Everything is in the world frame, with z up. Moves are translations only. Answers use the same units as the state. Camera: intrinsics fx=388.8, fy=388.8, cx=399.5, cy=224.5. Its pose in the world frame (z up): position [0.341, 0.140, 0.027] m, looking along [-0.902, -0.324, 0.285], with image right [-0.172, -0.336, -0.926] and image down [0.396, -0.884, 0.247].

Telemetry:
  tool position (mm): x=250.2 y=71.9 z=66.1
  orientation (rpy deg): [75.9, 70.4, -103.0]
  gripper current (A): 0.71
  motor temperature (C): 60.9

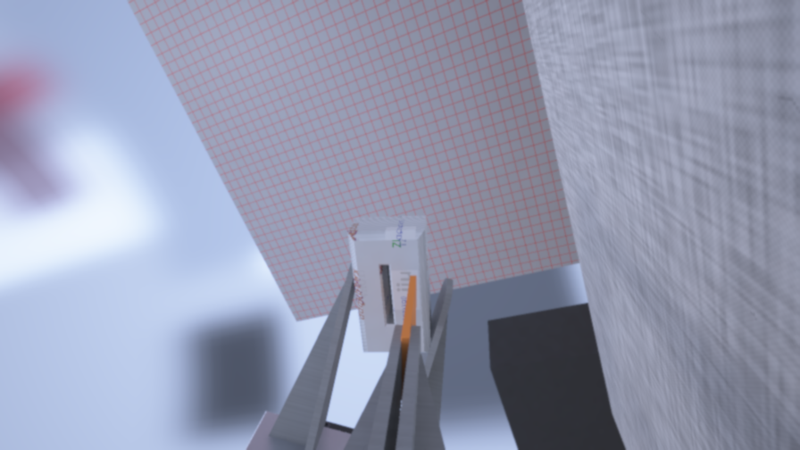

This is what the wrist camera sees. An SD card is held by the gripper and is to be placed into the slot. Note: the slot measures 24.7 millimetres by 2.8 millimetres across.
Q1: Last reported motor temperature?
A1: 60.9 C
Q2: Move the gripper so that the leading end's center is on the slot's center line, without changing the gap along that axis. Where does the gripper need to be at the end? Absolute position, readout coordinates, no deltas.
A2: x=250.9 y=74.9 z=75.1
